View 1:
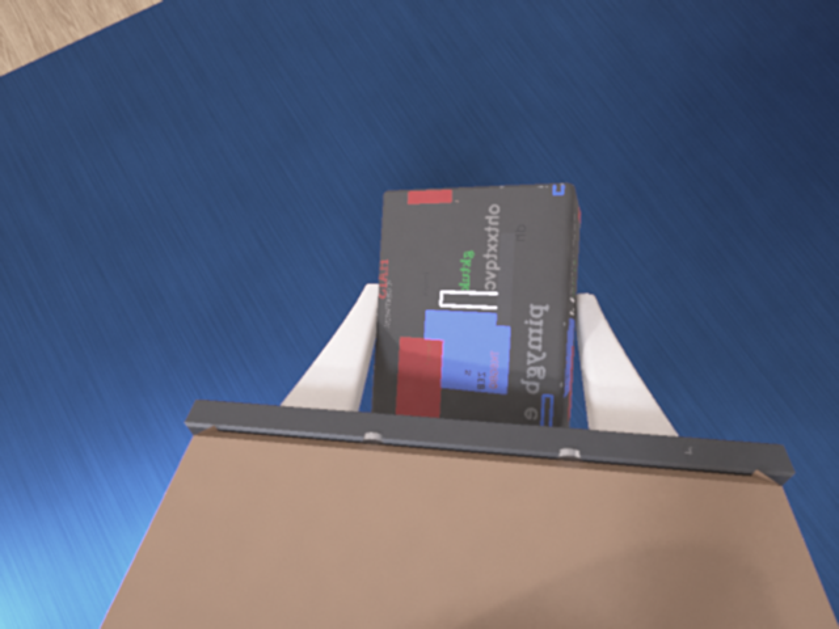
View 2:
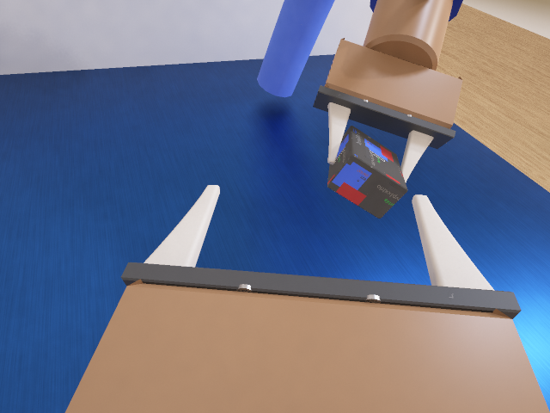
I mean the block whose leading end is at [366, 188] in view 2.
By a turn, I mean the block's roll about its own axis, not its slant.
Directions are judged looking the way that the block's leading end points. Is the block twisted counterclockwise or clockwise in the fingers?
counterclockwise

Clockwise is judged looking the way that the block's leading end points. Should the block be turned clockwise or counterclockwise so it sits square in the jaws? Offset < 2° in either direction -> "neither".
clockwise

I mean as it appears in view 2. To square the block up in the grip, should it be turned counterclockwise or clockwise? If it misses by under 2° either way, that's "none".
counterclockwise

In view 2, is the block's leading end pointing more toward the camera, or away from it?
toward
